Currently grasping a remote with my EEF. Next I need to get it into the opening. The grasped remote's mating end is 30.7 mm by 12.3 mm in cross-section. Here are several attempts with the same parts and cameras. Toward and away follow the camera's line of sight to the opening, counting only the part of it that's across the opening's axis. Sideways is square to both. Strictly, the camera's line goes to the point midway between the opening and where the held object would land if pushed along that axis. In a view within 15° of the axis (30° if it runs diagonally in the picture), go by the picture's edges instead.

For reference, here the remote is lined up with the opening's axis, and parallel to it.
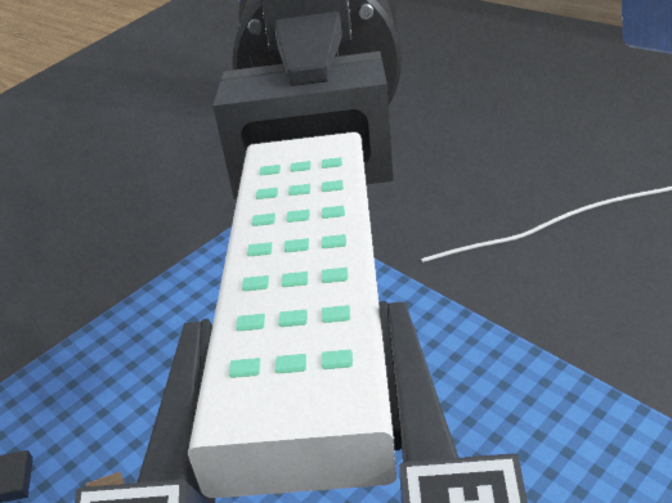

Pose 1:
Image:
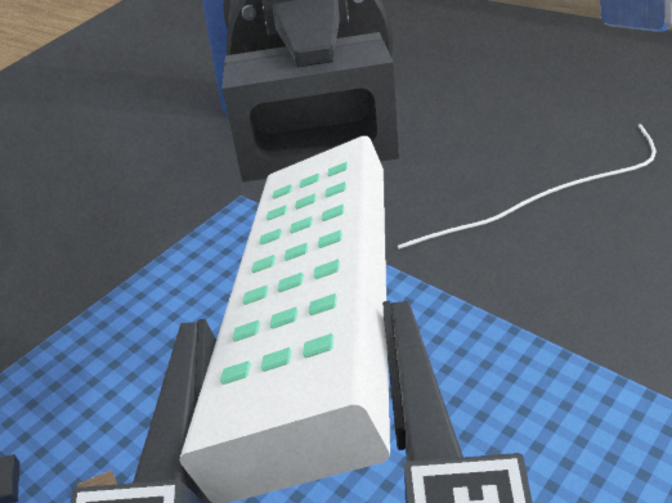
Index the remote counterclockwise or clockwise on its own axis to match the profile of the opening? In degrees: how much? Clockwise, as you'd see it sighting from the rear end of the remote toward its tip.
Clockwise, 17 degrees

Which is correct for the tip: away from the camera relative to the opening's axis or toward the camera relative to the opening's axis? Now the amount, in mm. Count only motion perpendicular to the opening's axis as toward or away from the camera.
Away, 7.6 mm
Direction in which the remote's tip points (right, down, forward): [0.07, -0.56, 0.82]

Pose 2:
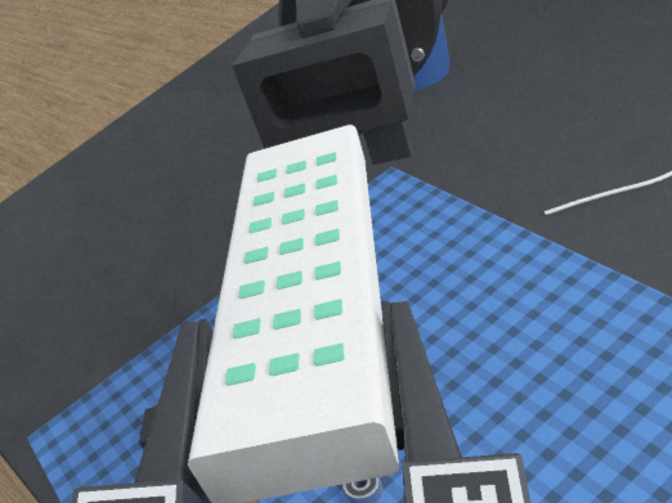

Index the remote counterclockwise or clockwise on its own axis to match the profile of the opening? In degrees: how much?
Counterclockwise, 1 degree

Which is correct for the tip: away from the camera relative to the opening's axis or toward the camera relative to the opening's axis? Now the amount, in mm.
Away, 4.3 mm
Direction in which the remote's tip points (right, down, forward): [0.01, -0.61, 0.79]

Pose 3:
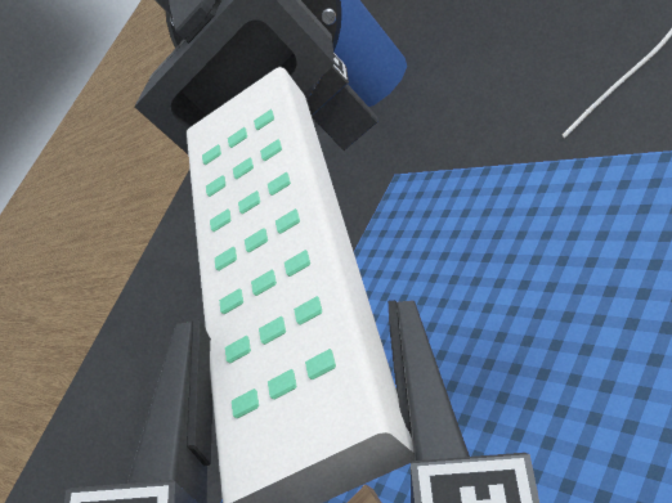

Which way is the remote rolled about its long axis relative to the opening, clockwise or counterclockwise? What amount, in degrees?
Clockwise, 10 degrees

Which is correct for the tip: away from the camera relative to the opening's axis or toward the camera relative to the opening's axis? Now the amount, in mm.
Away, 2.7 mm
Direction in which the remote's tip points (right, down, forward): [-0.17, -0.74, 0.65]

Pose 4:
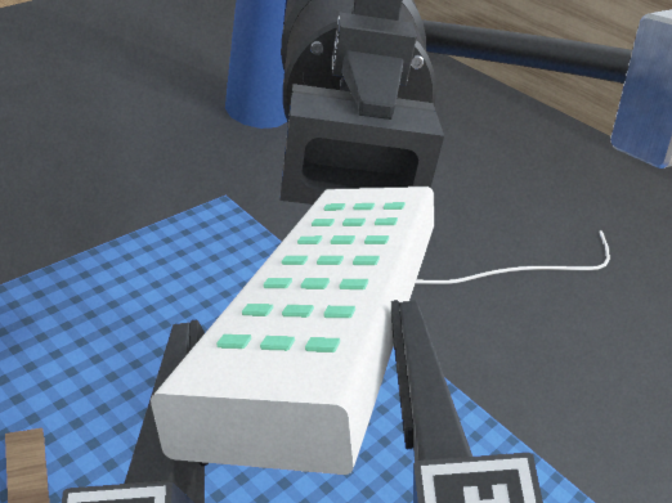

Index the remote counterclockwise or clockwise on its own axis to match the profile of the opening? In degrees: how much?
Clockwise, 15 degrees

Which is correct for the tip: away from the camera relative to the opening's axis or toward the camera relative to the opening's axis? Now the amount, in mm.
Toward, 2.0 mm
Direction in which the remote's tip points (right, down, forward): [0.26, -0.44, 0.86]

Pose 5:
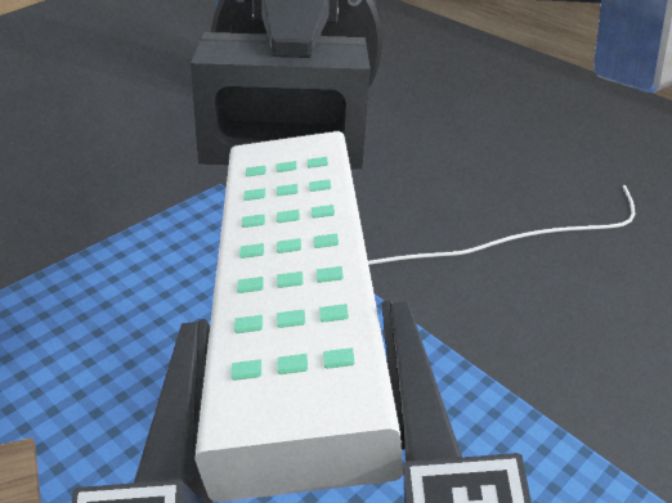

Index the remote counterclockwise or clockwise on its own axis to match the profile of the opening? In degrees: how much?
Clockwise, 9 degrees

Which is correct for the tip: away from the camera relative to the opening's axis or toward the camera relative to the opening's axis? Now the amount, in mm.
Away, 7.0 mm
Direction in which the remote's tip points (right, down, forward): [-0.04, -0.61, 0.79]

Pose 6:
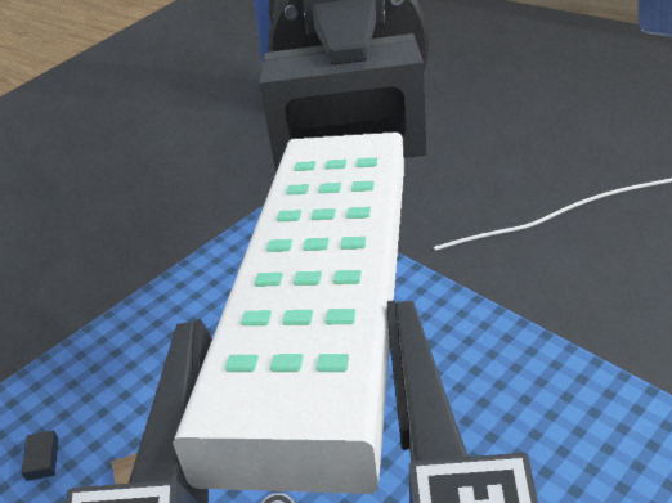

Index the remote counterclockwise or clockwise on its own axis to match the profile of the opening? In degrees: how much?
0 degrees

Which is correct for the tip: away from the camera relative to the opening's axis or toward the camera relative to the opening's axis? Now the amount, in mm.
Toward, 0.8 mm
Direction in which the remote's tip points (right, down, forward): [0.14, -0.62, 0.77]

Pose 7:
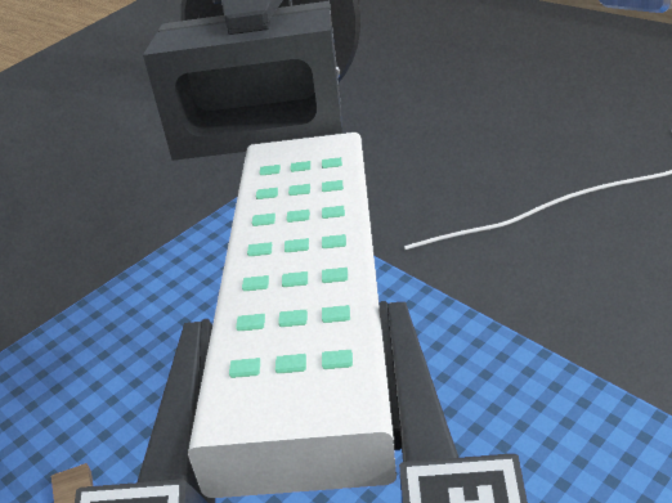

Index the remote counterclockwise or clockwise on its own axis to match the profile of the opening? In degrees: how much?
0 degrees

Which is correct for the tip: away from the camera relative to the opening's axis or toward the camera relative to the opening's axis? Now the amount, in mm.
Away, 13.3 mm
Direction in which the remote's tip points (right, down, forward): [0.01, -0.61, 0.79]
